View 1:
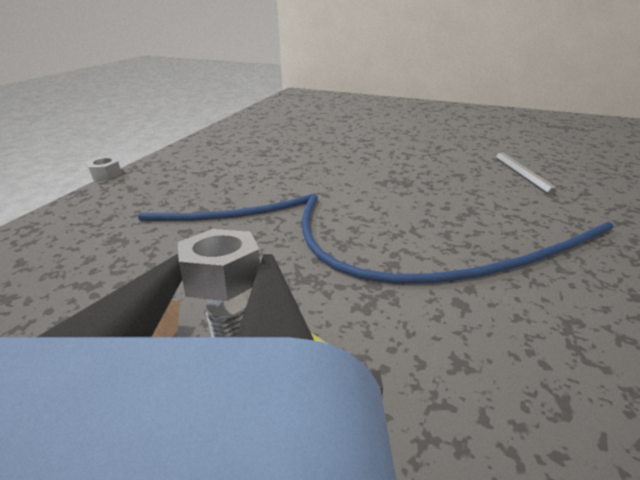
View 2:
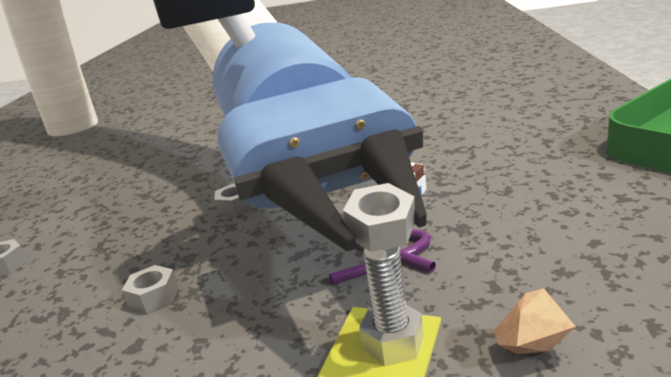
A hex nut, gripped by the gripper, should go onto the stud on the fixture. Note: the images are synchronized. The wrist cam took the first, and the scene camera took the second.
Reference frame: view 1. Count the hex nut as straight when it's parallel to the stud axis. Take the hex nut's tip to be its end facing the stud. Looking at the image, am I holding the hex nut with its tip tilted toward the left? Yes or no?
Yes
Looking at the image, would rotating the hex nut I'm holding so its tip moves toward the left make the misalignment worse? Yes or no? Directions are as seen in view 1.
Yes
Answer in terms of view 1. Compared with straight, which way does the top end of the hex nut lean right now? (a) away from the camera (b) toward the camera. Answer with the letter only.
a
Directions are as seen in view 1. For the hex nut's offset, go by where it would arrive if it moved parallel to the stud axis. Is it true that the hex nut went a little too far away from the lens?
Yes
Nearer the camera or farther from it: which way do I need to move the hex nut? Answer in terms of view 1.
Nearer the camera.
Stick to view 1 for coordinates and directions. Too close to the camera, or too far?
Too far.
